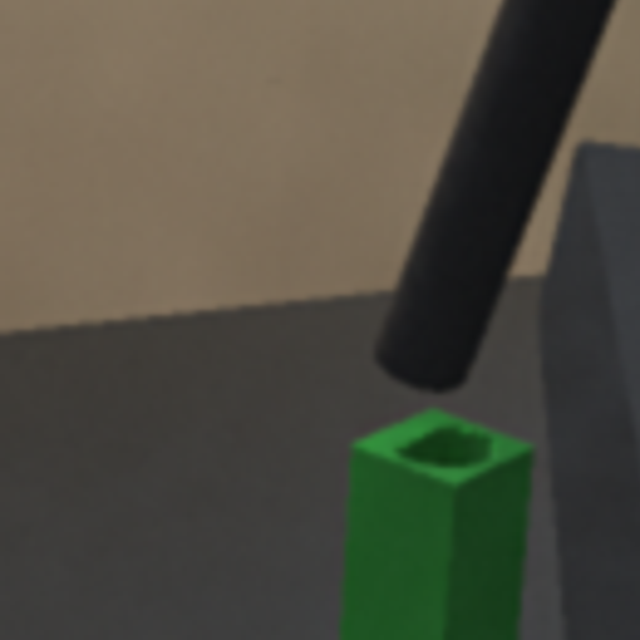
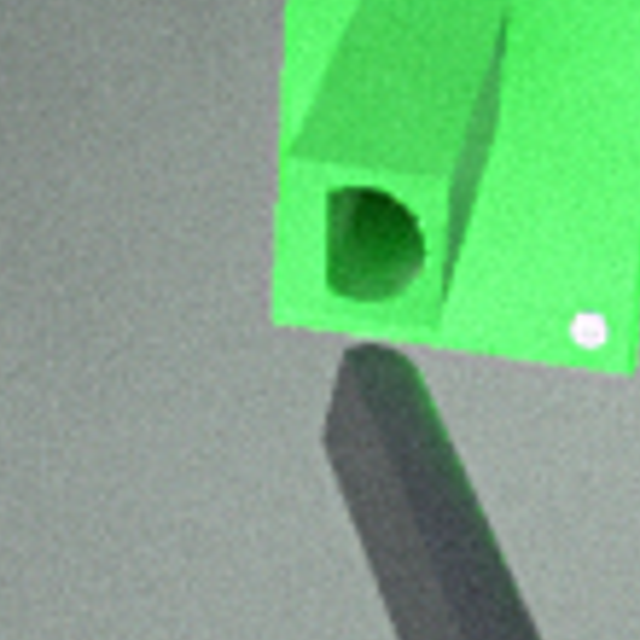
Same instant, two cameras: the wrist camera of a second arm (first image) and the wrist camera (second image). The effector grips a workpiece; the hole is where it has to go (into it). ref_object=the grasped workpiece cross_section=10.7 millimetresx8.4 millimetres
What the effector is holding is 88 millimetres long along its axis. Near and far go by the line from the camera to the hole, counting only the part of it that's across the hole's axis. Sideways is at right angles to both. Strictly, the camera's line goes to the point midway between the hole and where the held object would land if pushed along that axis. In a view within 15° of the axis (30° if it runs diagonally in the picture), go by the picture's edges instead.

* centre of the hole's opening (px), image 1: [443, 445]
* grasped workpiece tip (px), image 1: [420, 360]
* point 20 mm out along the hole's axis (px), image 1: [455, 273]
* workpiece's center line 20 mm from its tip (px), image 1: [479, 206]
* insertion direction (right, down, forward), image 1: [-0.07, 0.95, 0.29]
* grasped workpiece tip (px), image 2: [366, 399]
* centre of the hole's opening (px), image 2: [363, 245]
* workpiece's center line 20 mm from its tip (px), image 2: [413, 514]
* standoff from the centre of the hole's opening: 13.2 mm
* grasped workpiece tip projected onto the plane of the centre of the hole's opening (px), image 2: [386, 338]
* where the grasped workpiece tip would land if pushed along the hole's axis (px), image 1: [412, 475]
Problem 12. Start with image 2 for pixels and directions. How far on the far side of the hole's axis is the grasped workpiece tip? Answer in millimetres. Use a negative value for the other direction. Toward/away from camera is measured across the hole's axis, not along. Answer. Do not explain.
7.7
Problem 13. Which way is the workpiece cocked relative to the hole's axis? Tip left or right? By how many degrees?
18.9 deg left
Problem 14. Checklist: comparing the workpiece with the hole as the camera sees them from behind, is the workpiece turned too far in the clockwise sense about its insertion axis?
Yes
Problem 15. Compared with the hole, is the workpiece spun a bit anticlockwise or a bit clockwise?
clockwise
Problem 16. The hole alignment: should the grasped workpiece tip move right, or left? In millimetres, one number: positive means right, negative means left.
-4.6
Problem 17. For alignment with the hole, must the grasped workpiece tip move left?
yes
